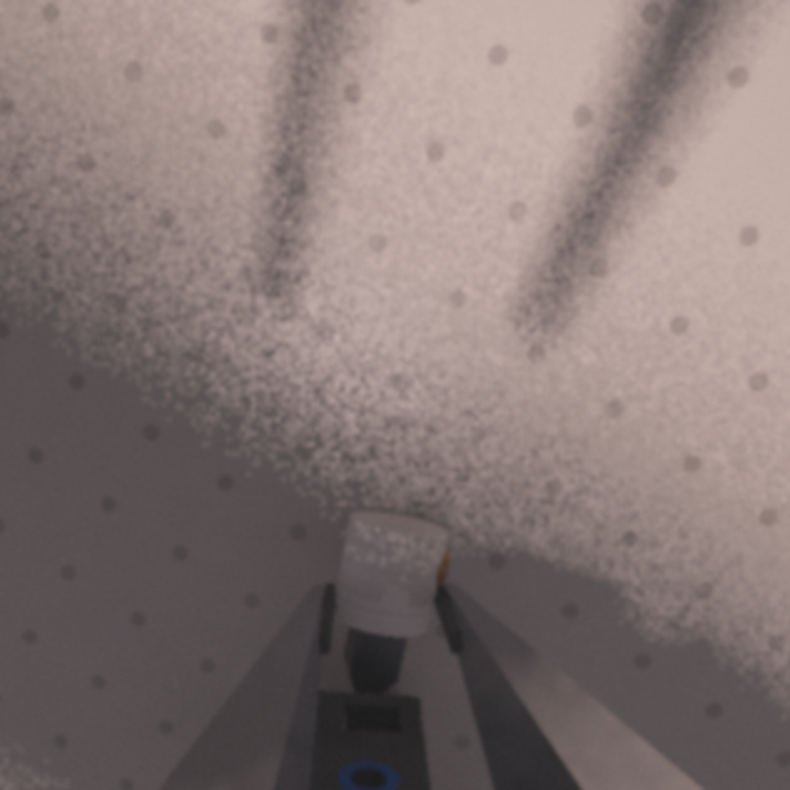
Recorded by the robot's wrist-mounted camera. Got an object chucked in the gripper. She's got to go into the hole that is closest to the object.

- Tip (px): (365, 686)
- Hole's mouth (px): (371, 716)
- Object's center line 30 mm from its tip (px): (392, 558)
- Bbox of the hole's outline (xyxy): [342, 702, 399, 732]
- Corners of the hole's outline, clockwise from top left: (345, 702), (398, 706), (399, 732), (342, 728)
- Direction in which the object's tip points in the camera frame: [-0.17, 0.95, 0.26]
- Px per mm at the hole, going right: 4.6
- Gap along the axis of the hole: 6.5 mm
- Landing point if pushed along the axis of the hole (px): (364, 713)
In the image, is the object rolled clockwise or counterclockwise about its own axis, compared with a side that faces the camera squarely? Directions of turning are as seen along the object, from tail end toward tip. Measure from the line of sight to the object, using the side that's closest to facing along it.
Counterclockwise
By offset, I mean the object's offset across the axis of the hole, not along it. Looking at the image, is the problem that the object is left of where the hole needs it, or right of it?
It's left of it.
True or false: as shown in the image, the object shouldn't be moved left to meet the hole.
True
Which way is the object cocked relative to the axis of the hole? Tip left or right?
Left
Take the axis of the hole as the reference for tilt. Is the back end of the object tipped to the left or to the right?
right
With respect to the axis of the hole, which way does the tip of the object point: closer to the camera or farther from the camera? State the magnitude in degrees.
Farther, 2.6°
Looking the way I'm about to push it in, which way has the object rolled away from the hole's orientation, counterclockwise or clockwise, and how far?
Counterclockwise, 10.6°.
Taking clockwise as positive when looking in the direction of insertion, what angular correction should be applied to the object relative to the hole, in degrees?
10.6°
